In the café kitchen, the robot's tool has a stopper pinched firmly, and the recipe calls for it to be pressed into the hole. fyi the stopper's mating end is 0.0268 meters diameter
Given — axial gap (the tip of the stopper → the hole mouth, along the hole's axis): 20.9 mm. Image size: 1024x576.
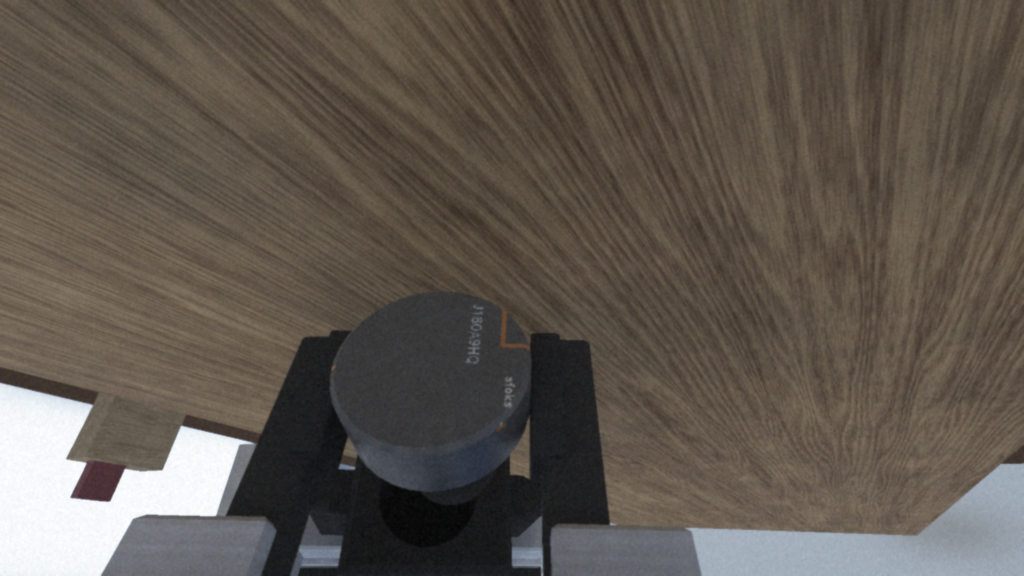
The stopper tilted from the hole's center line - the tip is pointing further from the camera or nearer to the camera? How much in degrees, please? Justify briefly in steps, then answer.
Tip at (453, 462)
30 mm back along its center line: (439, 396)
If it were straight, that would be at (469, 415)
The difference has a component of 11.5 px further from the camera
At about 4.63 px/mm, that's 11.5 / 4.63 = 2.5 mm
Its back end leans asin(2.5 / 30) = 5° that way, so its tip points nearer to the camera
So: 5° nearer
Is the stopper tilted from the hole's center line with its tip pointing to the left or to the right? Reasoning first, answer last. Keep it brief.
Tip at (453, 462)
30 mm back along its center line: (439, 396)
If it were straight, that would be at (469, 415)
The difference has a component of 33.7 px to the left
At about 4.9 px/mm, that's 33.7 / 4.9 = 6.9 mm
Its back end leans asin(6.9 / 30) = 13° that way, so its tip points to the right
So: Right
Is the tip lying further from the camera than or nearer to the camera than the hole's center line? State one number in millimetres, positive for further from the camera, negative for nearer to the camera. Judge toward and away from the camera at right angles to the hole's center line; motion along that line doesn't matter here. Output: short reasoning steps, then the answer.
Tip at (453, 462), hole at (429, 492)
Gap along the axis ≈ 20.9 mm
Pushed straight in, it lands at (446, 485)
Its miss has a component of 11.1 px further from the camera
Scale that way ≈ 3.74 px/mm
Offset = 11.1 / 3.74 = 3.0 mm
So: 3.0
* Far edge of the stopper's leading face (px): (464, 425)
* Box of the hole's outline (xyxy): [378, 444, 477, 546]
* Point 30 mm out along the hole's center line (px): (437, 457)
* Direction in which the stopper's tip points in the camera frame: [0.01, 0.71, 0.70]
